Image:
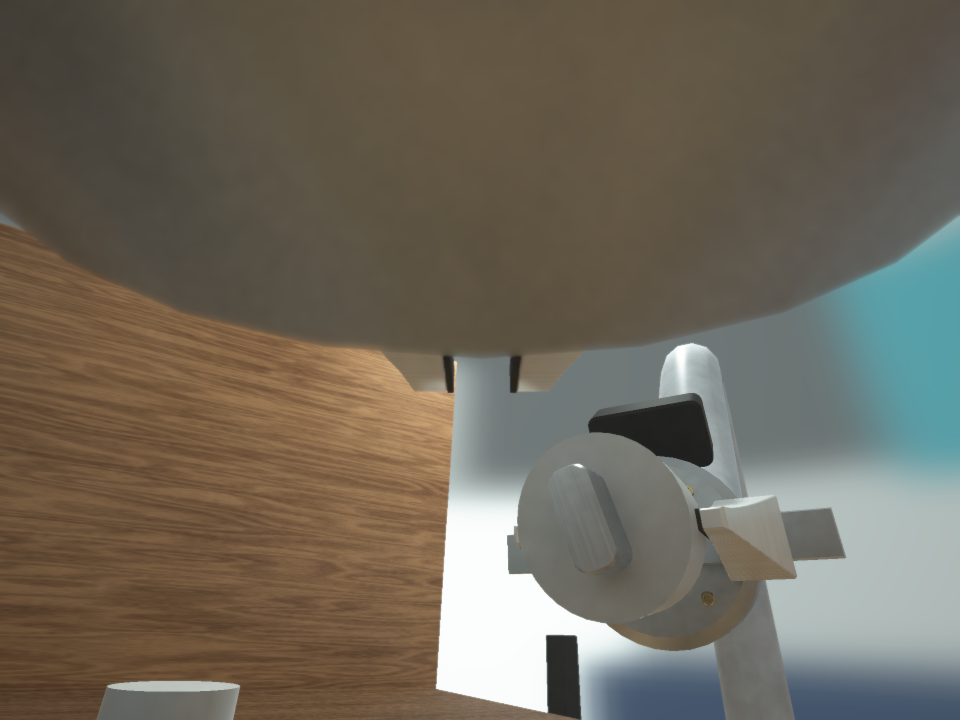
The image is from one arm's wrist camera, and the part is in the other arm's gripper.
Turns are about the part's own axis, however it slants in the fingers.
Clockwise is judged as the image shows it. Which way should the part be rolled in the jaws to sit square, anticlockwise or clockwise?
Clockwise
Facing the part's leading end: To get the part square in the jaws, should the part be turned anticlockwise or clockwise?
Clockwise
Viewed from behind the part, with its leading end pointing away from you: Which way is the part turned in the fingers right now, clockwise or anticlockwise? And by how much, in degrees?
Clockwise, 14.6 degrees
